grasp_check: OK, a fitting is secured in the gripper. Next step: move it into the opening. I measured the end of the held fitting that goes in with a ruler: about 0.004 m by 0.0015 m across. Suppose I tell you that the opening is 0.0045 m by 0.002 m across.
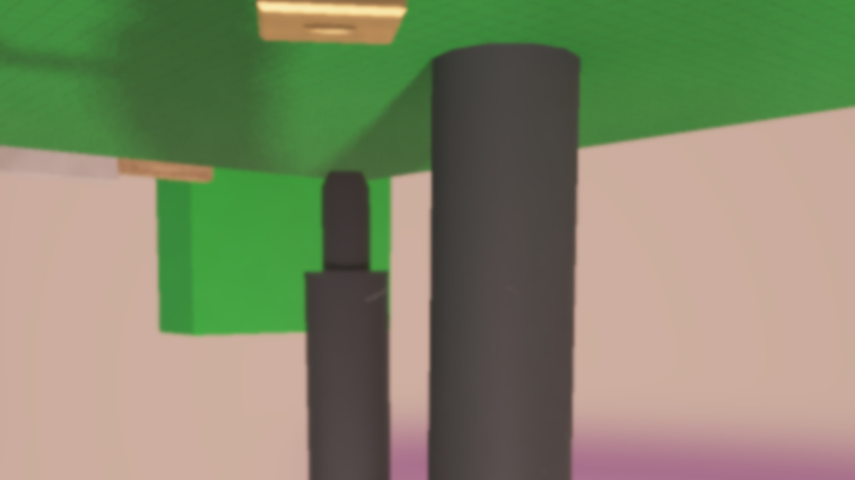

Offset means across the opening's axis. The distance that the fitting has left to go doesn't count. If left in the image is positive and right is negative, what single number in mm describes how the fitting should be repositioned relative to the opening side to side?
+1 mm
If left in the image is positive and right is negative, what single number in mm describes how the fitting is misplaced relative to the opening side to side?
-1 mm
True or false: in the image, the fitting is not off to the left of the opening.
True
